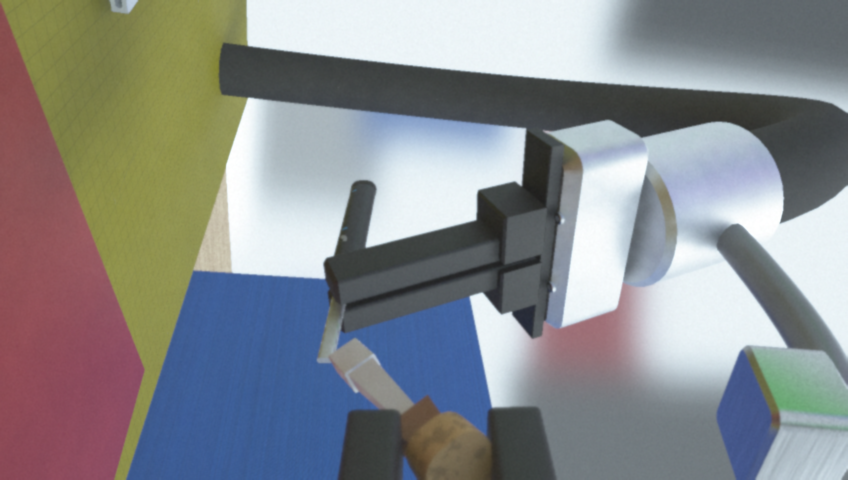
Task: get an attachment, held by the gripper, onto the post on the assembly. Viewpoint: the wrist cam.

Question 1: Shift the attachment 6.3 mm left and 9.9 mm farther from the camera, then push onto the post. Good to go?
Not yet. Tilt the attachment's rear end 21.2° left and 30.1° farther from the camera, pivoting on its leading end. Turn it 20.1° clockwise, as seen from its rear end. Then make that move, and push it straight on.
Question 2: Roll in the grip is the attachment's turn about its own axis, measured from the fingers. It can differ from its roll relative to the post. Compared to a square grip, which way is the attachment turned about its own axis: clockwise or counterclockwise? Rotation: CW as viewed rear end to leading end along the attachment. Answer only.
counterclockwise
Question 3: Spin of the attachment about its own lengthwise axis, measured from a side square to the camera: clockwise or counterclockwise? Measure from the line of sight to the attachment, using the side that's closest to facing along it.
clockwise
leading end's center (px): (346, 355)
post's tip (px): (325, 360)
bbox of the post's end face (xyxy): [317, 357, 333, 363]
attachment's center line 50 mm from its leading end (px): (415, 424)
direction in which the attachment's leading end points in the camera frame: [-0.44, -0.14, 0.89]
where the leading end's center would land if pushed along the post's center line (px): (349, 342)
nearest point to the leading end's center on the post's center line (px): (322, 373)
